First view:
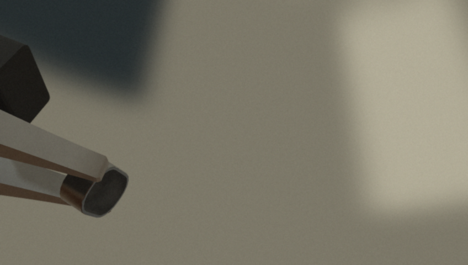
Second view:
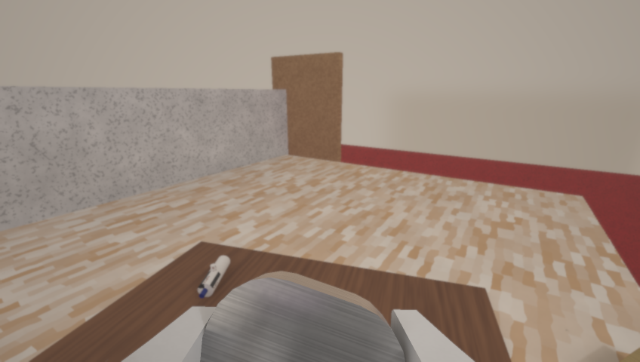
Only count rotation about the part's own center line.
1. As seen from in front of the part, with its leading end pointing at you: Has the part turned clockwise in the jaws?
no
